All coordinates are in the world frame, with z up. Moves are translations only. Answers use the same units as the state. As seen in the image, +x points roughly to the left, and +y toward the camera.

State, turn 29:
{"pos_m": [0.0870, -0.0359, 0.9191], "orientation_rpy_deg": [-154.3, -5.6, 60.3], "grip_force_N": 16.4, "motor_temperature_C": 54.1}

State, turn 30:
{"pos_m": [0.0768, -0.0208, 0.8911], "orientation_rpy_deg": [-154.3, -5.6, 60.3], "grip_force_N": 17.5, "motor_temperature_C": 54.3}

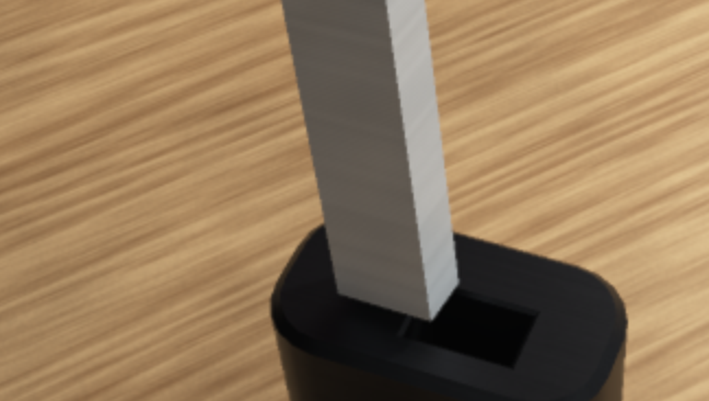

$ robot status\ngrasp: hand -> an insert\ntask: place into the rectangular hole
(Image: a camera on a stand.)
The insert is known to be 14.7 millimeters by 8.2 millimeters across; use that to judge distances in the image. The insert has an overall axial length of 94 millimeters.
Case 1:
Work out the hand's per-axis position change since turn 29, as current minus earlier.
[-0.0102, 0.0151, -0.0280]
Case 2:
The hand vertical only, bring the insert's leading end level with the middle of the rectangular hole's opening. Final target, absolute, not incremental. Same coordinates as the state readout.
[0.0768, -0.0208, 0.8884]
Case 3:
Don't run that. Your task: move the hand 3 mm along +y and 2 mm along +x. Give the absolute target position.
[0.0788, -0.0178, 0.8911]
